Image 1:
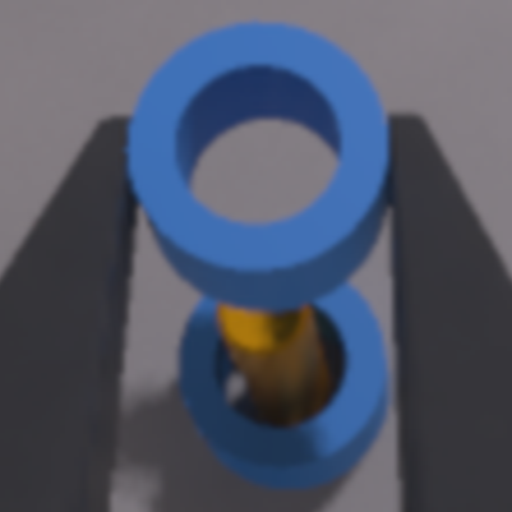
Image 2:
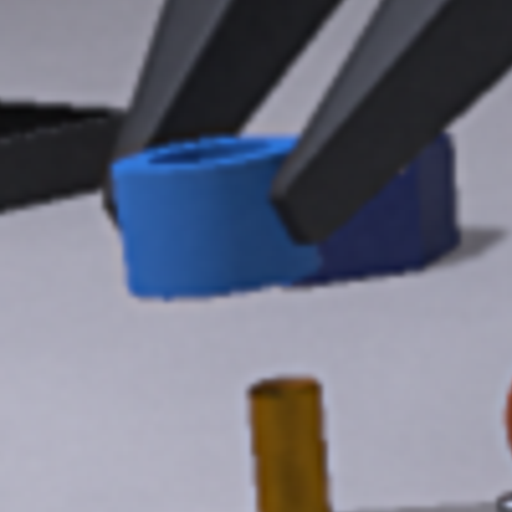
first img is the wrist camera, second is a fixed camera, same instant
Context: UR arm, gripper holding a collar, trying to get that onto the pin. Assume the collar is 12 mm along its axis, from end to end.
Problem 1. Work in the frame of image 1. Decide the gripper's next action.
Shift the collar 3 mm to the left and 5 mm toward the viewer. Then slide it straight on.
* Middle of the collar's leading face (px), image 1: [267, 193]
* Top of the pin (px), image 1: [262, 309]
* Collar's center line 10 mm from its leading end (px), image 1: [259, 153]
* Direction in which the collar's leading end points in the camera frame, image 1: [0.04, 0.39, 0.92]
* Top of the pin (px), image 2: [283, 383]
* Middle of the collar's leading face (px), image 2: [223, 280]
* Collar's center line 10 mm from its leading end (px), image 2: [211, 178]
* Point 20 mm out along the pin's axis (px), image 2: [267, 184]
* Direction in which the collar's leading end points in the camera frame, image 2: [0.16, 0.94, 0.29]
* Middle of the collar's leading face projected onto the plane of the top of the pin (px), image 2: [233, 397]
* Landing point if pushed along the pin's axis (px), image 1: [279, 234]
